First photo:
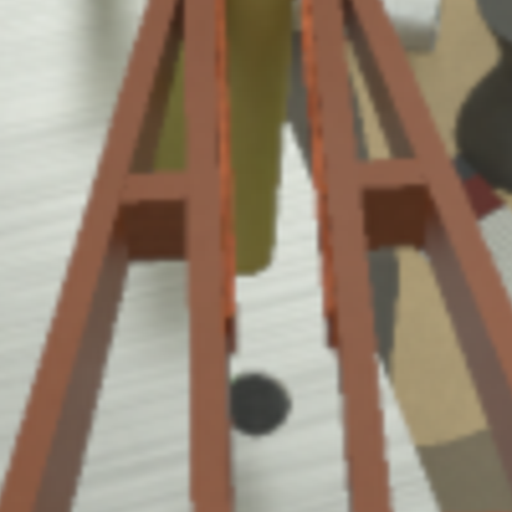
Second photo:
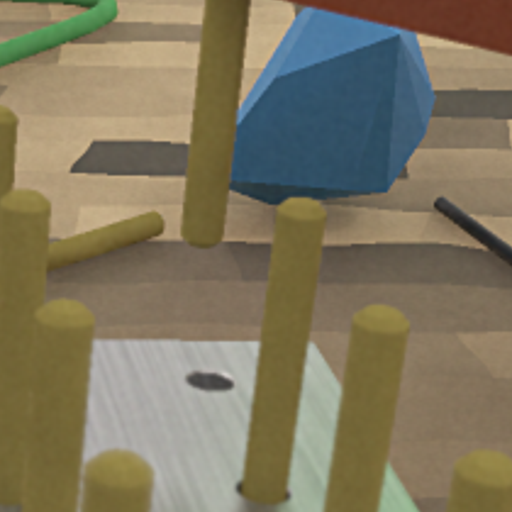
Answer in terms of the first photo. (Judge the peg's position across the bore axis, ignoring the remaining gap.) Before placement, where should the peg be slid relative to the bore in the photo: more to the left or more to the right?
It should be slid more to the right.

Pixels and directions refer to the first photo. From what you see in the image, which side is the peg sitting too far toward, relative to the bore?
The left

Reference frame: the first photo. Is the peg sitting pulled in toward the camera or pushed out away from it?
Pushed out away from the camera, 3 mm.

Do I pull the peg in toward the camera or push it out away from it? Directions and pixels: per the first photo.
Pull it in toward the camera, 3 mm.

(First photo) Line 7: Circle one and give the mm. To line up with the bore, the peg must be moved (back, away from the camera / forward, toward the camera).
Forward, toward the camera, 3 mm
